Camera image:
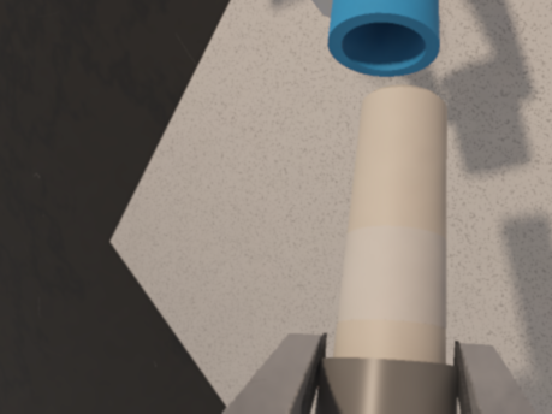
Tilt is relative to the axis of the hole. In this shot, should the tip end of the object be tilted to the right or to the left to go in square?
It should be tilted to the left.
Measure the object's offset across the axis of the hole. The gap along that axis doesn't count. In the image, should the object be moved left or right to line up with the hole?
Left
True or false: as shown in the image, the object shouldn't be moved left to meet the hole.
False
